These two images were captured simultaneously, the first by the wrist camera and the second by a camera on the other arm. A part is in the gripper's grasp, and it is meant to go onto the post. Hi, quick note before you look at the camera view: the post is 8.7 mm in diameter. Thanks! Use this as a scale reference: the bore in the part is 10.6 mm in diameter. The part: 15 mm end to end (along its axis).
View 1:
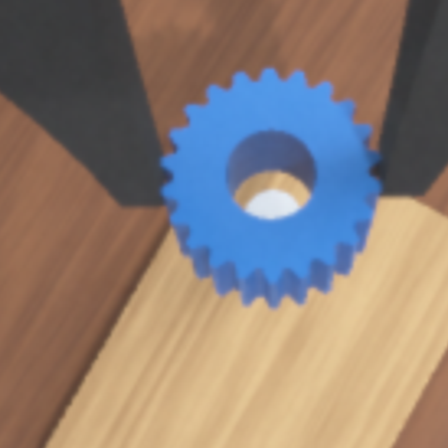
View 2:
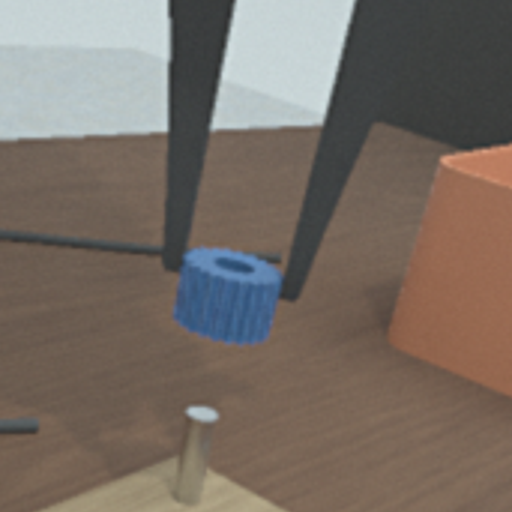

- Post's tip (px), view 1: (272, 218)
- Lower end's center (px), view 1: (272, 211)
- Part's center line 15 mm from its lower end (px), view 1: (271, 174)
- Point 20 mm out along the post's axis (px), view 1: (267, 179)
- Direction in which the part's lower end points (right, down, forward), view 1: [0.04, 0.11, 0.99]
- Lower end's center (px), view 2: (220, 325)
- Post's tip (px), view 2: (202, 413)
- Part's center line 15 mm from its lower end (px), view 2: (234, 265)
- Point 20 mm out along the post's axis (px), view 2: (215, 344)
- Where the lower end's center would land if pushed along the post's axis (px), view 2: (201, 423)
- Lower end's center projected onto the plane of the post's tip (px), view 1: (279, 261)
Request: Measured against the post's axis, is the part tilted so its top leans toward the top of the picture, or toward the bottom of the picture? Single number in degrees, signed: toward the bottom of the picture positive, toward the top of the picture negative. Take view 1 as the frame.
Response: -1
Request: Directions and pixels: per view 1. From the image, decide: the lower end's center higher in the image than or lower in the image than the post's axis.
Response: Lower
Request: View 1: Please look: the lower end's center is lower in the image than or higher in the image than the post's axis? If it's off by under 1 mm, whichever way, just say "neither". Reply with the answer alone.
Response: Lower
